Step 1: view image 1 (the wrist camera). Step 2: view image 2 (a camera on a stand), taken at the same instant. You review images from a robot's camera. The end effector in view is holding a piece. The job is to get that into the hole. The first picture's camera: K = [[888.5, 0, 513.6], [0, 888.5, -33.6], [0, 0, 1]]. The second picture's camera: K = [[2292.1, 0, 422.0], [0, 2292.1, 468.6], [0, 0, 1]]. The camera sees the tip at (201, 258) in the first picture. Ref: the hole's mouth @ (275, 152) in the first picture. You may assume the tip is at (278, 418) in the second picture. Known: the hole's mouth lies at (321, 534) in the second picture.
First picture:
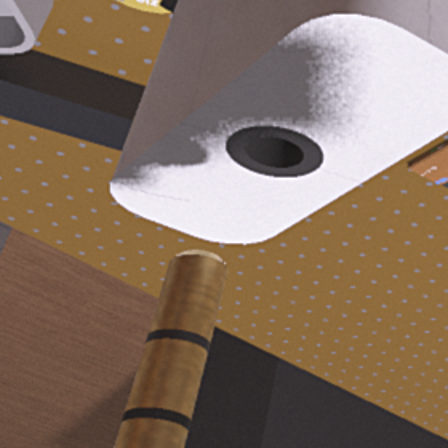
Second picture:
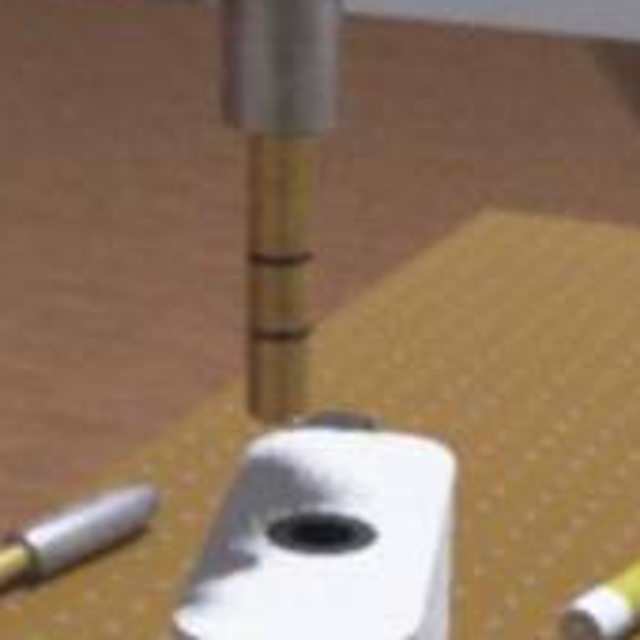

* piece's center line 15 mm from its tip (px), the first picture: (162, 401)
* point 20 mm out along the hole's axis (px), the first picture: (237, 315)
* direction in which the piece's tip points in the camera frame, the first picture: [0.02, -0.73, 0.69]
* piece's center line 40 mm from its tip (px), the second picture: (281, 13)
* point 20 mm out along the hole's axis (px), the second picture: (324, 349)
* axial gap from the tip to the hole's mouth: 13.8 mm
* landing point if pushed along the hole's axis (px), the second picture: (277, 546)
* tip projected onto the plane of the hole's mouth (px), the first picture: (230, 151)
